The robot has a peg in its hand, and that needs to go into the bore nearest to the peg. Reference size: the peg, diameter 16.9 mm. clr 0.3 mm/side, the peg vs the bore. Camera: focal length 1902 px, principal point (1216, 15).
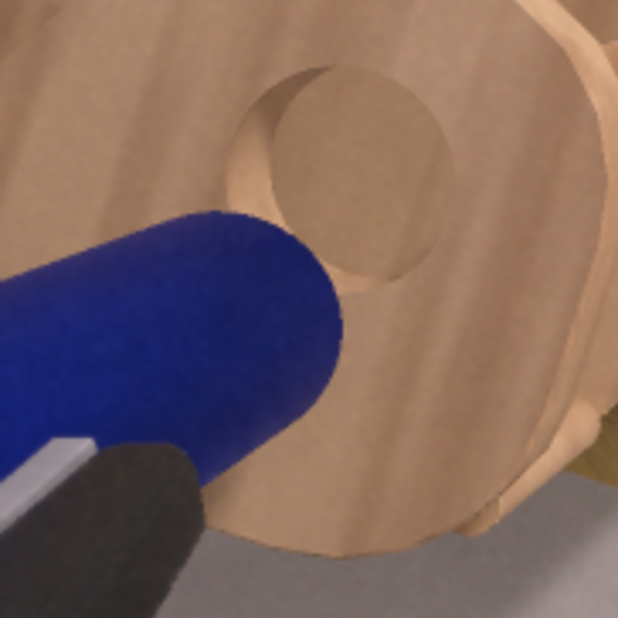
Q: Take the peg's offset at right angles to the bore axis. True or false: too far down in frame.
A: True
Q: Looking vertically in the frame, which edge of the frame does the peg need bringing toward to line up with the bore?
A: The top edge
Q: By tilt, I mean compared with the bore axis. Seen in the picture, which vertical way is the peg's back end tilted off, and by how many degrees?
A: Down, 2°
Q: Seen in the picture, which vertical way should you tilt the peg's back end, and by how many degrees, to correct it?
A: Up, 2°
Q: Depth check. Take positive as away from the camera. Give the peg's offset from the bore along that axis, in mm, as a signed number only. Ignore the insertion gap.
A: +7
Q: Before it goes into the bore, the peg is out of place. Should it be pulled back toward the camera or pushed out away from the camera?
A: Pulled back
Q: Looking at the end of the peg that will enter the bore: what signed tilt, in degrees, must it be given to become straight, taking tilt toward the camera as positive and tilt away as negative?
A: 6°
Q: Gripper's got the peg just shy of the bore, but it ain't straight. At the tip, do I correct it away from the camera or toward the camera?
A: Toward
